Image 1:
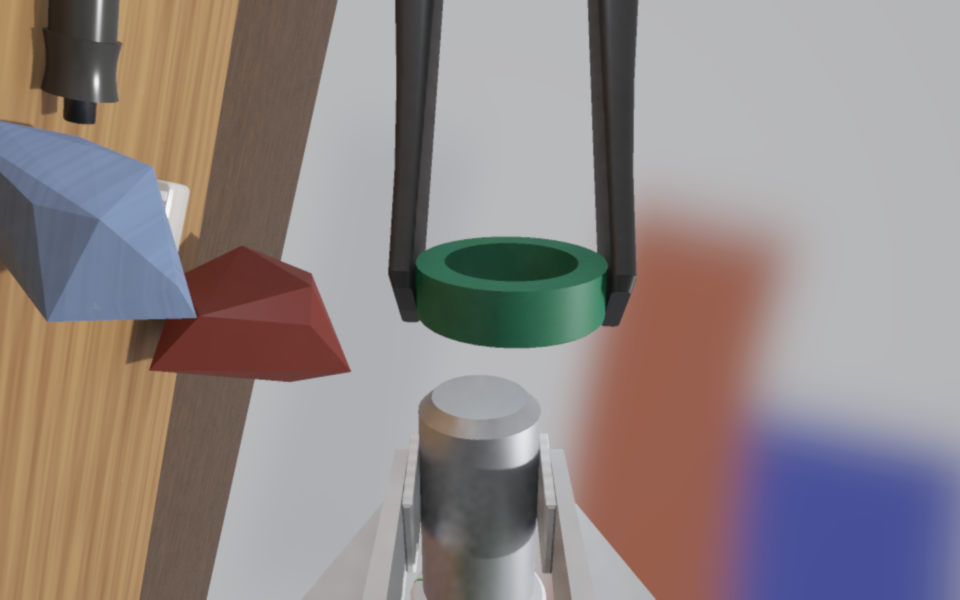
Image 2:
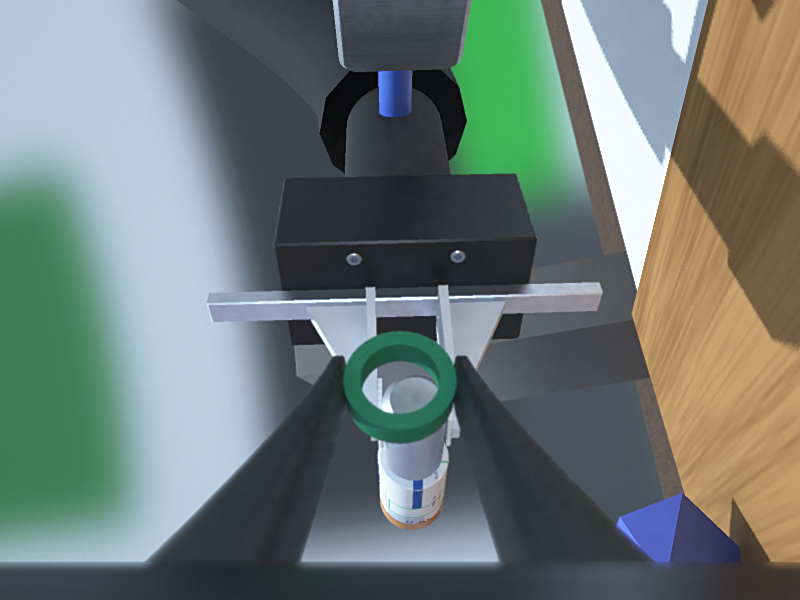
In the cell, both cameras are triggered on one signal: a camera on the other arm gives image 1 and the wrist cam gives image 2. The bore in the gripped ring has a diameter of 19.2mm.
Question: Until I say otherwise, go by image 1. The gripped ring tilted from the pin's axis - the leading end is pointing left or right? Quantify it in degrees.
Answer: 0°

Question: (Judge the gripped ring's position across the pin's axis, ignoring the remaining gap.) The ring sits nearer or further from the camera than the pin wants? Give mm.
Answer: Further, 4.5 mm.

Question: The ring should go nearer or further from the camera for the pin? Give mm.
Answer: Nearer, 4.5 mm.

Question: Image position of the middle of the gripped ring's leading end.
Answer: (510, 312)

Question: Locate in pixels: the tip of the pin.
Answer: (479, 395)

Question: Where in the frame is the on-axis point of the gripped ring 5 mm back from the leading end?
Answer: (510, 279)

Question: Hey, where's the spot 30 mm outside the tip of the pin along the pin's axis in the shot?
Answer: (481, 192)

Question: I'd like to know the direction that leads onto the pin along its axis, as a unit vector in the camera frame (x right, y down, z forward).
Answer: [0.00, 0.94, 0.34]

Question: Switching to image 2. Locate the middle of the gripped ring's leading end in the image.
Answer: (400, 393)

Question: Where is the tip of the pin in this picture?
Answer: (415, 400)

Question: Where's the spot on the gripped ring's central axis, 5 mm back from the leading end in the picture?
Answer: (400, 383)

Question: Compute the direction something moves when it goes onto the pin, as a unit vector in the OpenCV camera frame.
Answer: [0.00, 0.61, 0.79]

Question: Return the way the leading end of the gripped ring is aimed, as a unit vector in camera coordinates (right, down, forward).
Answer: [0.00, 0.61, 0.79]

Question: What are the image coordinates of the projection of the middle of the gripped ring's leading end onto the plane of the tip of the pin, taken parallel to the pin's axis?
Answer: (400, 415)

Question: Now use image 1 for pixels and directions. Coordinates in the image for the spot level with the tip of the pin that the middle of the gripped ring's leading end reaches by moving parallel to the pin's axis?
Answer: (508, 382)
